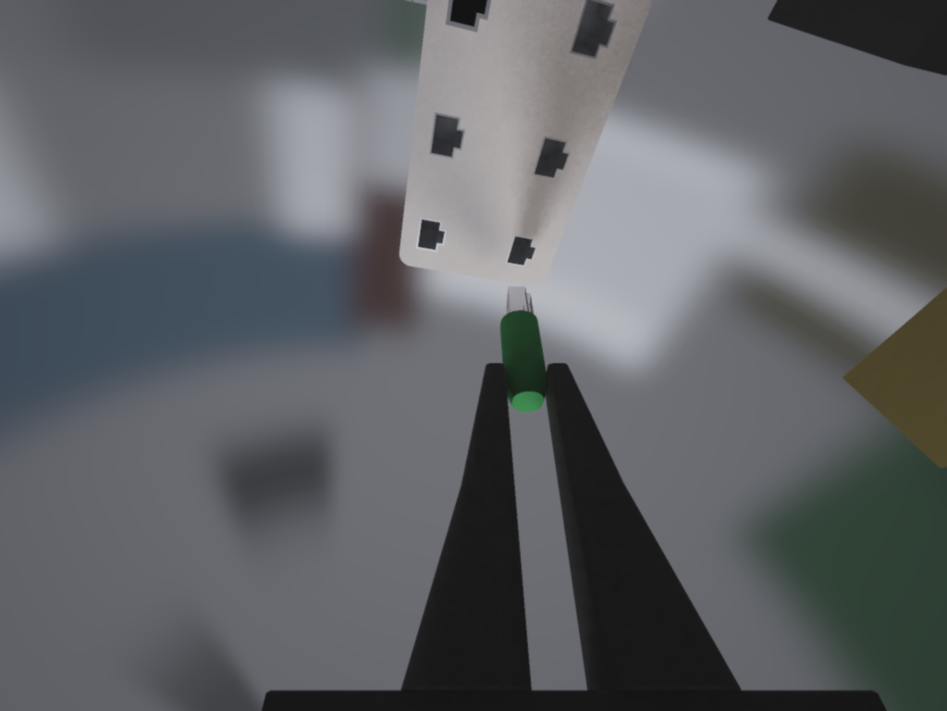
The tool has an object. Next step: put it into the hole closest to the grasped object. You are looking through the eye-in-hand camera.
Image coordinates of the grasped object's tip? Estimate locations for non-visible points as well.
[515, 298]
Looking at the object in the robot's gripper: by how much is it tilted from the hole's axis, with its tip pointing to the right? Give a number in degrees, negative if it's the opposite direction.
1
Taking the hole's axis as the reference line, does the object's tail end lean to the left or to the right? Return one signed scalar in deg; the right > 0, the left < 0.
-1
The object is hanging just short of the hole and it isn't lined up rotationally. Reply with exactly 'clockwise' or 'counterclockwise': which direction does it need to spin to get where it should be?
clockwise
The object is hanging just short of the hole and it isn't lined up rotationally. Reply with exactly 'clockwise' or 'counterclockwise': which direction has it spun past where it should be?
counterclockwise
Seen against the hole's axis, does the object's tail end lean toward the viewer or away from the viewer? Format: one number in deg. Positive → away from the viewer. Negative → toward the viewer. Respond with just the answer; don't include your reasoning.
1
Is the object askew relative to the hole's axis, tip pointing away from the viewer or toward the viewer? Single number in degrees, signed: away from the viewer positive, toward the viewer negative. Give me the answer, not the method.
-1
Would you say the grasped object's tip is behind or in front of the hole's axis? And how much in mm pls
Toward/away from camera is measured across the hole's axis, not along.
9.5 mm behind
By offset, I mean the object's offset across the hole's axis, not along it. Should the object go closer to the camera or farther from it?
Closer
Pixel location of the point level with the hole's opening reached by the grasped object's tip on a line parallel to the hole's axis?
[512, 272]
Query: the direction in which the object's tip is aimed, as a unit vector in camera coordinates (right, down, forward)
[0.00, -0.71, 0.70]
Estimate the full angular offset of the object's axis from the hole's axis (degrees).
1
